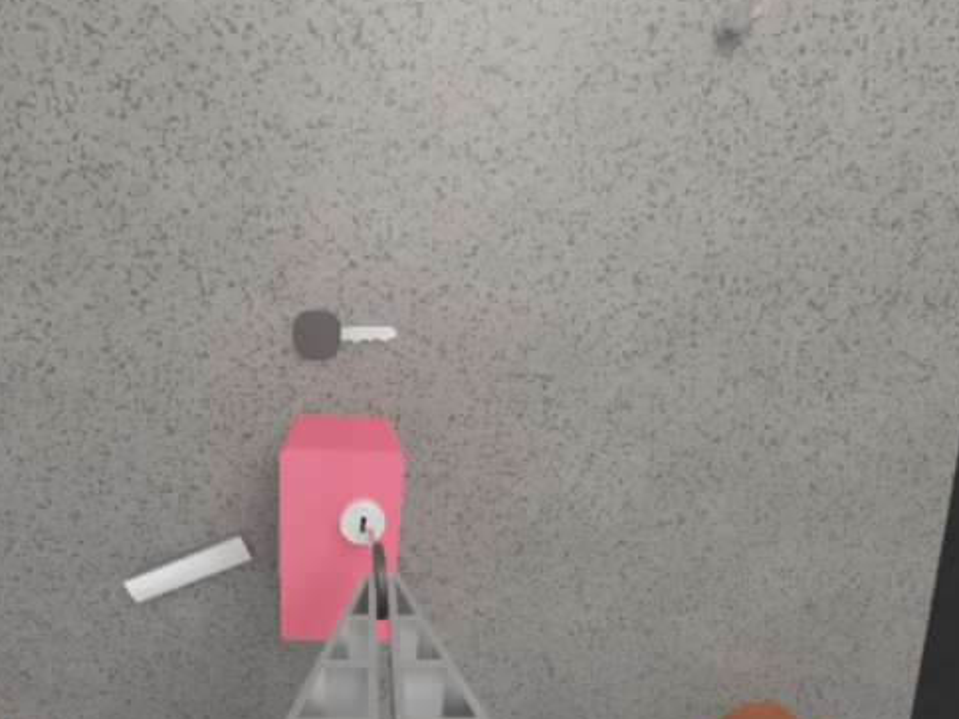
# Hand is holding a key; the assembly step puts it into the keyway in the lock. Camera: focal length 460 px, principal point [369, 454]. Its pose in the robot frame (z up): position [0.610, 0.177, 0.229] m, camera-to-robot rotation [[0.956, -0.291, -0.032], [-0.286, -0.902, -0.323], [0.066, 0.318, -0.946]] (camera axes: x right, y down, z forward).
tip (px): [370, 529]
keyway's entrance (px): [363, 524]
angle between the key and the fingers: 9 degrees
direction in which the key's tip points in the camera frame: [-0.08, -0.29, 0.95]
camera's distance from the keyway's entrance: 18.9 cm
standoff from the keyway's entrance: 0.2 mm
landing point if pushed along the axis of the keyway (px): [370, 529]
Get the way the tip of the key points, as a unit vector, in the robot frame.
[-0.03, -0.03, -1.00]
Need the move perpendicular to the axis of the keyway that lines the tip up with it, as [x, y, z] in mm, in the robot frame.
[-2.1, 2.9, 0.0]
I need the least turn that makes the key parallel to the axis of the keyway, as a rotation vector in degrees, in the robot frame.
[1, -1, 0]
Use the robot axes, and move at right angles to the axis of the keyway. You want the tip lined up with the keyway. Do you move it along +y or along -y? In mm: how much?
2.9 mm +y
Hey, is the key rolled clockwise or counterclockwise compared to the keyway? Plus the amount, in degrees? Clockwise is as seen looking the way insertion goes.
Can't tell exactly from this view: somewhere between 16 degrees clockwise and 15 degrees counterclockwise. I'd look again from closer, or from another side.
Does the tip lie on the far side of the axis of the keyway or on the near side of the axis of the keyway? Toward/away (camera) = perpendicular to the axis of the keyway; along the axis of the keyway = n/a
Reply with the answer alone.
far side
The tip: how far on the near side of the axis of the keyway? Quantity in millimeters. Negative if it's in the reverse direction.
-2.5
